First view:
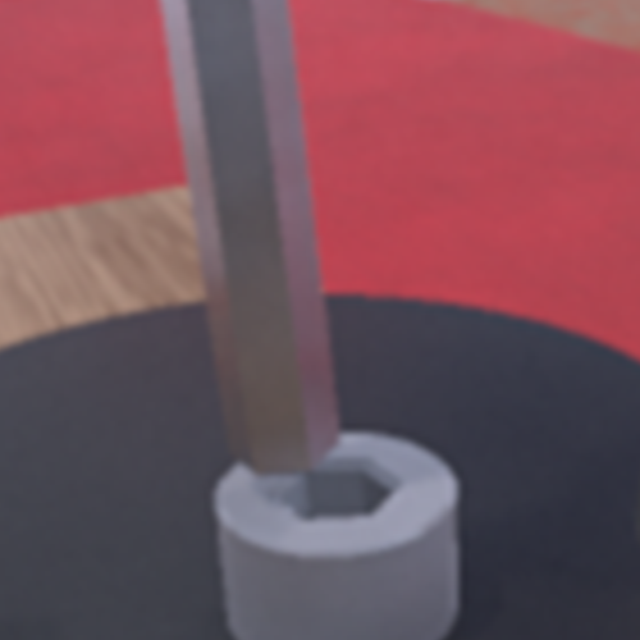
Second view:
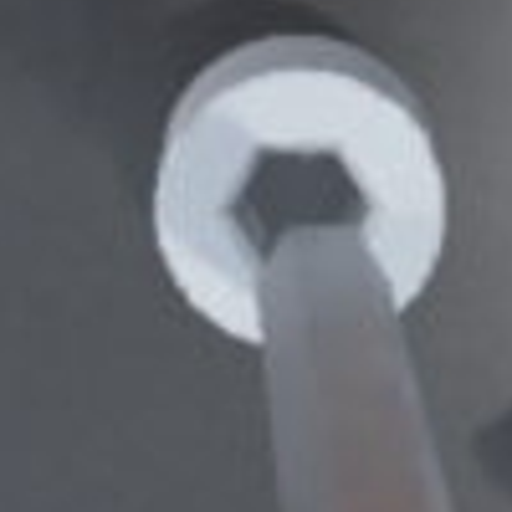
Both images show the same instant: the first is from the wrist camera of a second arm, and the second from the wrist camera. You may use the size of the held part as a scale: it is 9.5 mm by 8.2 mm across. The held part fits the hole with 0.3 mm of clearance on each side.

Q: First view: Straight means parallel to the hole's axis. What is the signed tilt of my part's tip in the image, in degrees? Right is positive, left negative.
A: 3°
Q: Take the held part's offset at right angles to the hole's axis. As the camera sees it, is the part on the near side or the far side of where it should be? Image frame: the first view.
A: the far side
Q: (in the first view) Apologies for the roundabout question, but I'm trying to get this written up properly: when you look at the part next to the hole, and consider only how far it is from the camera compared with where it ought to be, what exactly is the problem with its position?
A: It's too far from the camera
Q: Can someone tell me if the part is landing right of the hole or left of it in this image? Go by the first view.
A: It's landing left of it.
